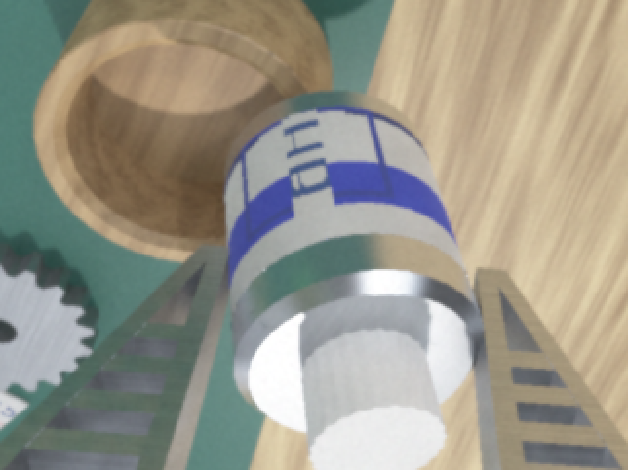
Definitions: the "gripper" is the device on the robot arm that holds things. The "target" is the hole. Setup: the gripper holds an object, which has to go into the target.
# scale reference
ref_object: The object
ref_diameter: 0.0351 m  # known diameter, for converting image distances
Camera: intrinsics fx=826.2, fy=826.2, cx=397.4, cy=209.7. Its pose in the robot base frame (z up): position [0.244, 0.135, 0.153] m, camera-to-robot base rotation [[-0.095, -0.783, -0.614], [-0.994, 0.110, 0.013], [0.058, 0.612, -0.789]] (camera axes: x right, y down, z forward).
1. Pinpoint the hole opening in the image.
(186, 155)

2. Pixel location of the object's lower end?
(326, 167)

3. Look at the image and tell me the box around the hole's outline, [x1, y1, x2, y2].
[64, 49, 303, 244]

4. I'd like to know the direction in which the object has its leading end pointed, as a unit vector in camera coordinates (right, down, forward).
[-0.18, -0.67, 0.72]

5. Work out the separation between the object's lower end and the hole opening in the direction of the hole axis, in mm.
3.4 mm

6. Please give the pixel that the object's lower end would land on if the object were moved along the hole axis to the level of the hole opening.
(326, 156)

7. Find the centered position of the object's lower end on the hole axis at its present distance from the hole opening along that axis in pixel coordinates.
(183, 165)

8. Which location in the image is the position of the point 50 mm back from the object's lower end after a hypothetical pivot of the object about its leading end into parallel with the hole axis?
(321, 390)

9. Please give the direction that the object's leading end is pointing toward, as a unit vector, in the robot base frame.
[0.10, 0.12, -0.99]

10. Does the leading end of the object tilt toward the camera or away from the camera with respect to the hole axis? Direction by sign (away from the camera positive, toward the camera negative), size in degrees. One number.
-3

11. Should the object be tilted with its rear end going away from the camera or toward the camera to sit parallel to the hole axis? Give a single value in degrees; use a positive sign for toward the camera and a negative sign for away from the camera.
3

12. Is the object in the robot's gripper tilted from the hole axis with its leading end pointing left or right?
left

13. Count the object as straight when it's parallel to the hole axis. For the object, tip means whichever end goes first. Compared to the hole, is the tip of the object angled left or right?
Left.

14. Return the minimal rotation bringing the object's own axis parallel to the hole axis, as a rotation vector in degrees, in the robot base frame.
[-7, 6, 0]

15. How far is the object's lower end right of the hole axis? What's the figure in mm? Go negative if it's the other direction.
24.3

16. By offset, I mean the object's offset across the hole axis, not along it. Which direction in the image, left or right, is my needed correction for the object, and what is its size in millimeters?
Left, 24.3 mm
